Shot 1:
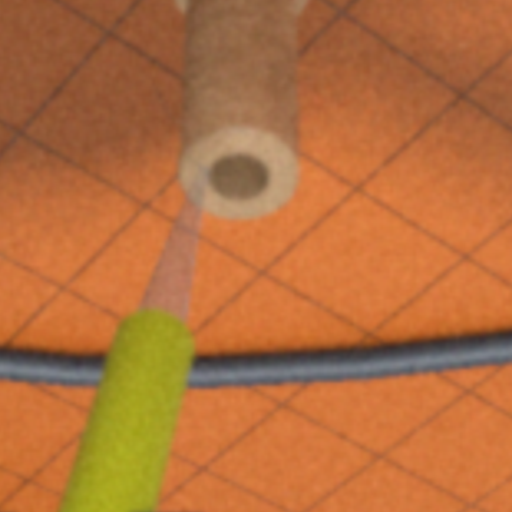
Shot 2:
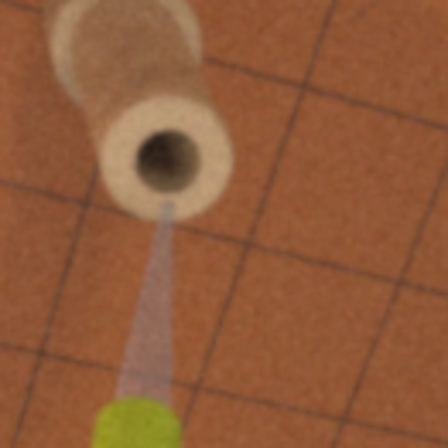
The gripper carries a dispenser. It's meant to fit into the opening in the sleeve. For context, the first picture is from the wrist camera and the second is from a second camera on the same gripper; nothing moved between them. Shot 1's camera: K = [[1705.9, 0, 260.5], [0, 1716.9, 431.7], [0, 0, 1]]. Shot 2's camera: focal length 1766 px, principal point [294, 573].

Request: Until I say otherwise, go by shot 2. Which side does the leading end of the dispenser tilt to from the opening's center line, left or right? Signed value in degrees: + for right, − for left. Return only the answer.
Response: +15

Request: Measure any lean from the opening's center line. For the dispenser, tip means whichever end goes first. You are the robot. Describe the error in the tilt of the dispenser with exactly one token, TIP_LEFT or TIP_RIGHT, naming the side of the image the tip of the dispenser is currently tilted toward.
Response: TIP_RIGHT

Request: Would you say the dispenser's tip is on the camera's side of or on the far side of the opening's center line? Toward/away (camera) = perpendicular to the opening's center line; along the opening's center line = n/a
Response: Far side

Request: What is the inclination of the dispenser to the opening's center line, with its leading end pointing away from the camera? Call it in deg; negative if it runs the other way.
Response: -7
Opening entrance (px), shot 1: [238, 177]
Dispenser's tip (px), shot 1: [203, 168]
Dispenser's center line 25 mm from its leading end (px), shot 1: [169, 287]
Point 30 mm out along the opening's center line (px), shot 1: [236, 388]
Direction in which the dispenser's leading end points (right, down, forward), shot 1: [0.10, -0.57, 0.81]
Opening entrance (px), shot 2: [168, 162]
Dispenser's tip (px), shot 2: [168, 202]
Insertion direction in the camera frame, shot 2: [-0.19, -0.56, 0.81]
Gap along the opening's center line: 0 mm
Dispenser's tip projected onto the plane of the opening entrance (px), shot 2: [168, 201]
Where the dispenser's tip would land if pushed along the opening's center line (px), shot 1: [203, 166]

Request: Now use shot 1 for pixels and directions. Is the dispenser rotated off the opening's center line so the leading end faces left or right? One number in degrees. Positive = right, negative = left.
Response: +6
